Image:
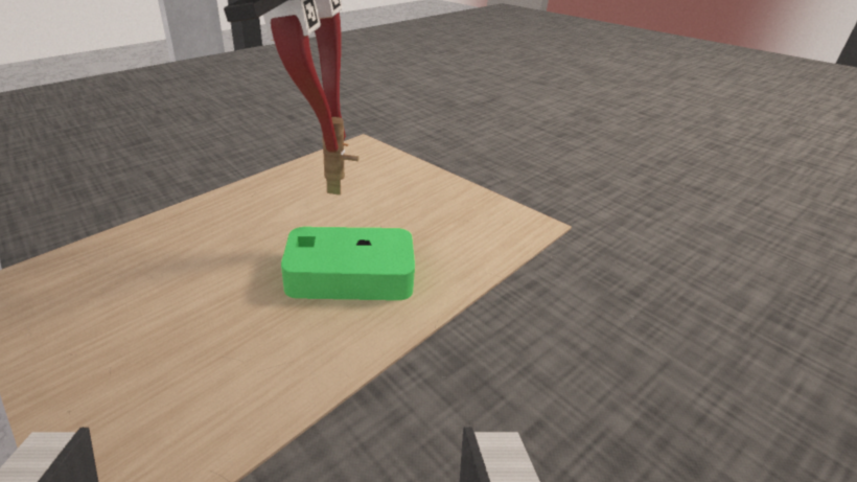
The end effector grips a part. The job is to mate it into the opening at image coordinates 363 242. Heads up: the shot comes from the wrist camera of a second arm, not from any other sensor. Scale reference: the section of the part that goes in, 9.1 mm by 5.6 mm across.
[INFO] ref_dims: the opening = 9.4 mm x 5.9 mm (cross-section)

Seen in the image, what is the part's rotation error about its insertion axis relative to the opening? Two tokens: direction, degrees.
clockwise 15

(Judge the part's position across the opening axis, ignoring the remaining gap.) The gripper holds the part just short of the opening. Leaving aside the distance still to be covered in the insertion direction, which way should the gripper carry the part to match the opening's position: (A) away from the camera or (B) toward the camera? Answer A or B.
B

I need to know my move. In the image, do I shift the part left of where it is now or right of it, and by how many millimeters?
Right of it, 17 mm

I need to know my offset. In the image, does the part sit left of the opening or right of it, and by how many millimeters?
Left of it, 17 mm
